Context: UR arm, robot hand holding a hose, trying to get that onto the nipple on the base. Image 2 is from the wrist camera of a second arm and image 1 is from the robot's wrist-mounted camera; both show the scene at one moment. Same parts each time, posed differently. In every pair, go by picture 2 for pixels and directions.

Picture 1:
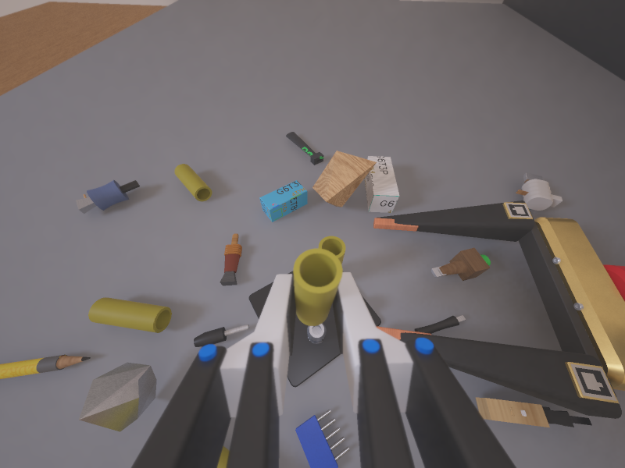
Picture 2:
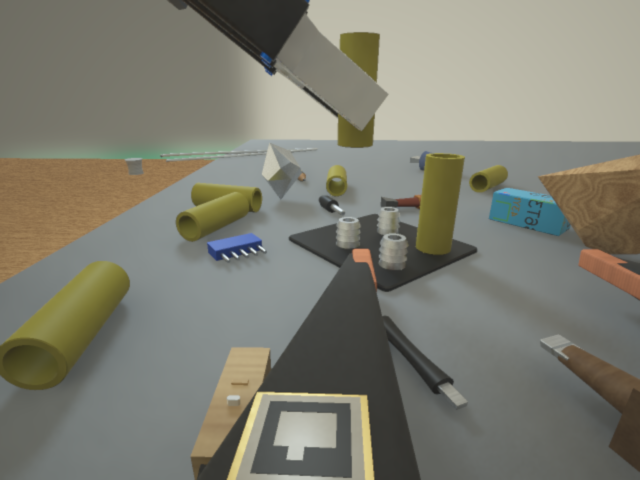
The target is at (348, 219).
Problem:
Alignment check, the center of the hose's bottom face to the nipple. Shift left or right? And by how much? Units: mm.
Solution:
1.9 mm left
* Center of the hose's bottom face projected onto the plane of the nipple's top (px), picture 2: (352, 217)

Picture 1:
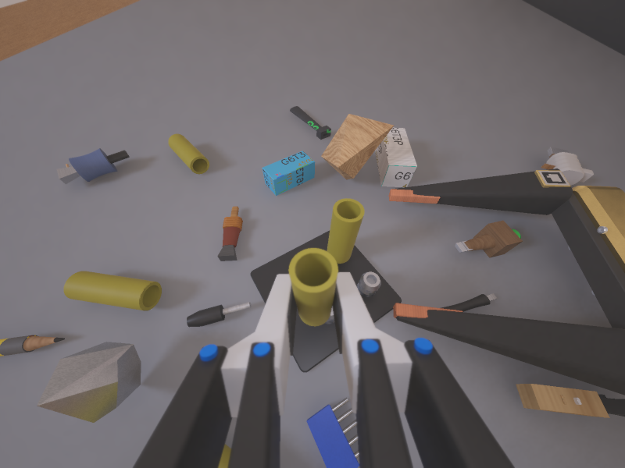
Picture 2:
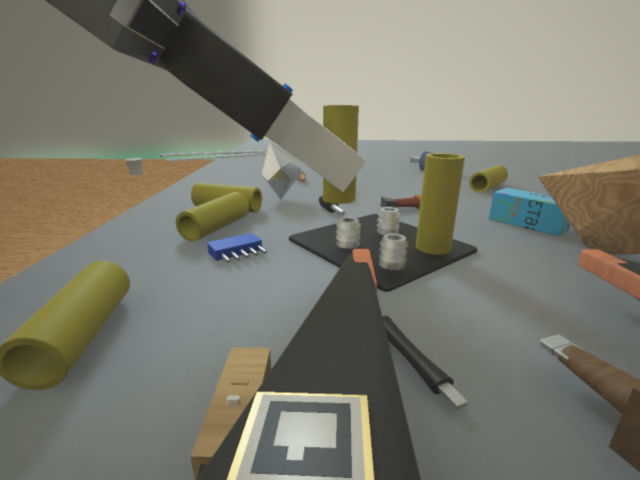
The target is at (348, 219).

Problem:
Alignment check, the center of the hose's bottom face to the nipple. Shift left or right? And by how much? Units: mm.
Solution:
5.6 mm right
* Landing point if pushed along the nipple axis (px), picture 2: (338, 214)

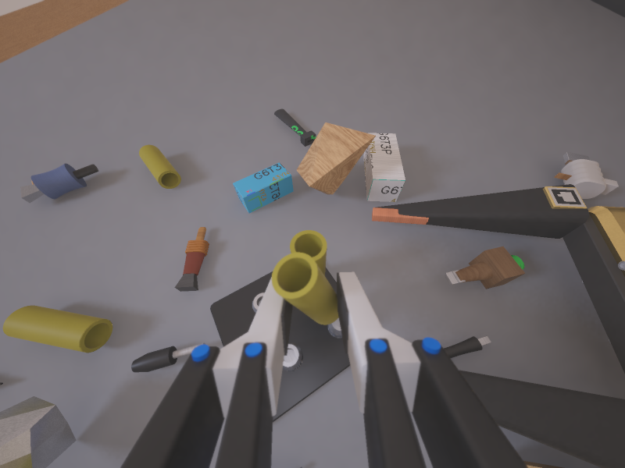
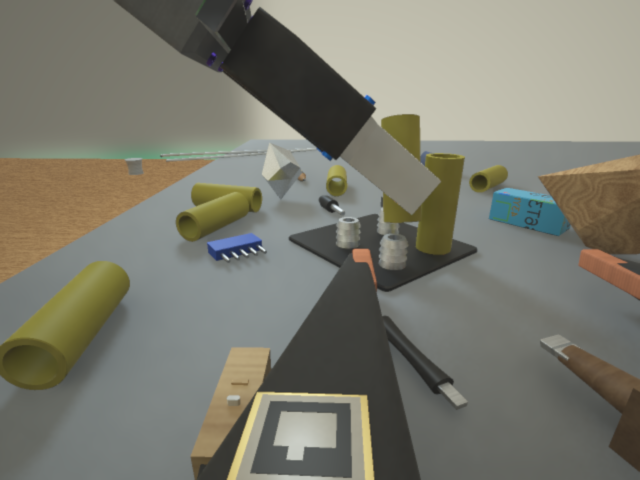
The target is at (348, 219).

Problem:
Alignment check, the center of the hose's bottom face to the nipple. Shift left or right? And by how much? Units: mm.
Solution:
27.8 mm left
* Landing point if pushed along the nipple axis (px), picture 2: (401, 230)

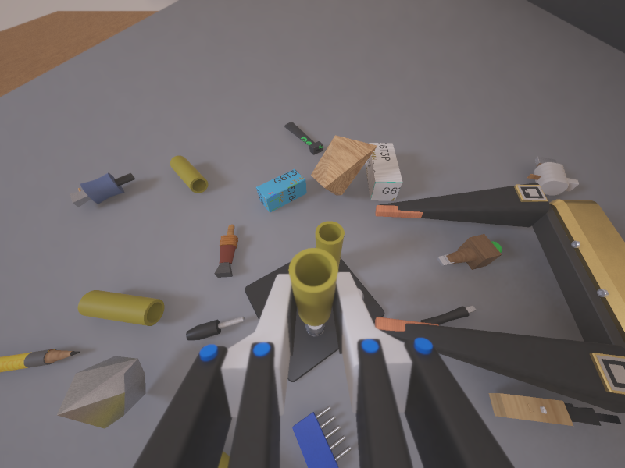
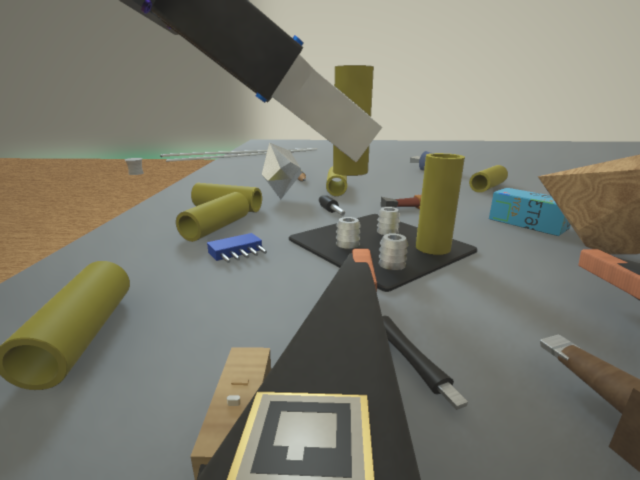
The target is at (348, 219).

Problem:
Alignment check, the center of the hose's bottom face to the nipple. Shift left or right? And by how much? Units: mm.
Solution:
0.0 mm
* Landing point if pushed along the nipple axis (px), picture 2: (348, 219)

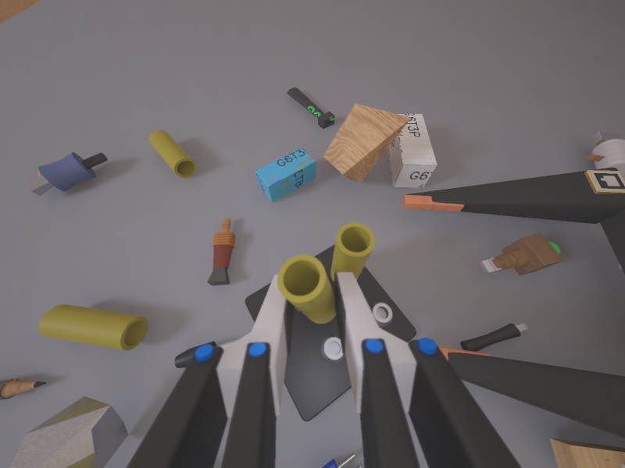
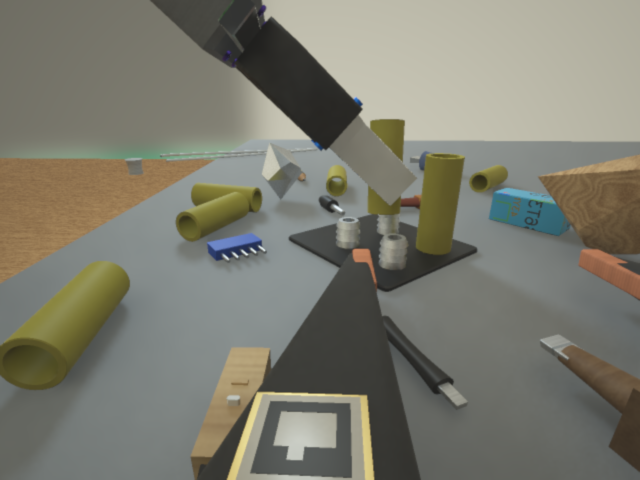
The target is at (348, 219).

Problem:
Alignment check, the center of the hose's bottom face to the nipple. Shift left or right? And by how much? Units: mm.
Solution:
19.1 mm left
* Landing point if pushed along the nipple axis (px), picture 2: (383, 215)
